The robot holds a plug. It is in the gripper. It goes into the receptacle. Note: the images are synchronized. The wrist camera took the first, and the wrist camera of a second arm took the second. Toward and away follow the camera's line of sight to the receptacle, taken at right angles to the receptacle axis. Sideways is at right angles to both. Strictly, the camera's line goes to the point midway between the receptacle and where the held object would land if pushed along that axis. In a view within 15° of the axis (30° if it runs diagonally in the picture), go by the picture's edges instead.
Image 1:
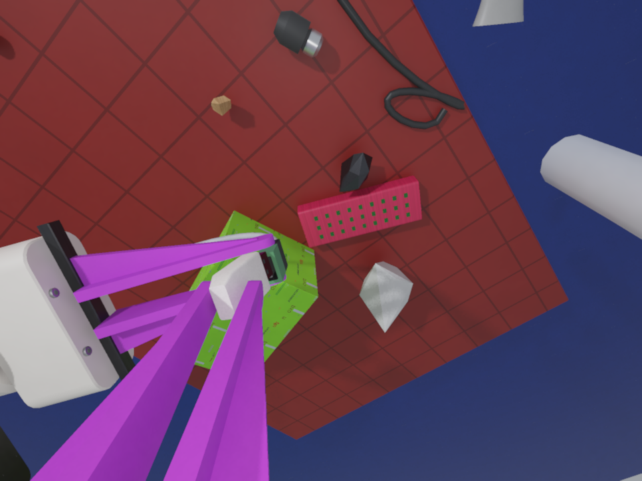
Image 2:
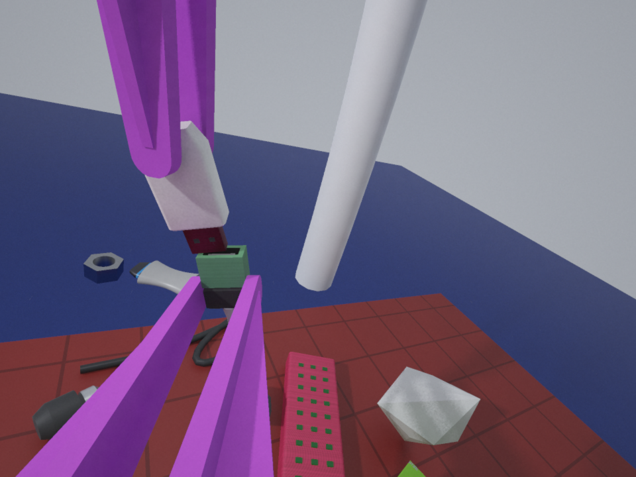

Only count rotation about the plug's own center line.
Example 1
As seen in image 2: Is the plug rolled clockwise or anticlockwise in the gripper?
anticlockwise
